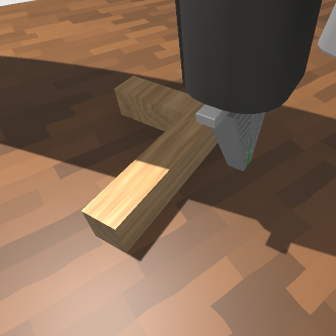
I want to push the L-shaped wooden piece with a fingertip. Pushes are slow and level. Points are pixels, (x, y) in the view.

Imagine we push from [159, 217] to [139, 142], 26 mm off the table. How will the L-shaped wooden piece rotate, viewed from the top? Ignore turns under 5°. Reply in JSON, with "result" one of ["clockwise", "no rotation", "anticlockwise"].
{"result": "clockwise"}
